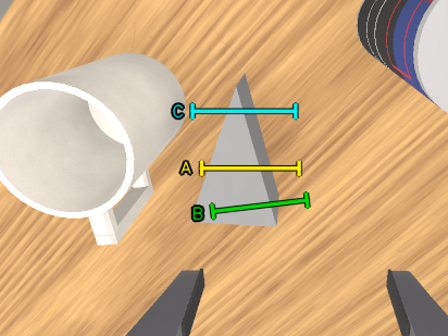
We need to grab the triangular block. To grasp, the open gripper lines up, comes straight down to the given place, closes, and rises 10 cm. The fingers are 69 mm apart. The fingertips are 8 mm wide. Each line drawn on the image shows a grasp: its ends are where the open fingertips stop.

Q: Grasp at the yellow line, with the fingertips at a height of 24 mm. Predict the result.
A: It's held firmly, and lifts cleanly.
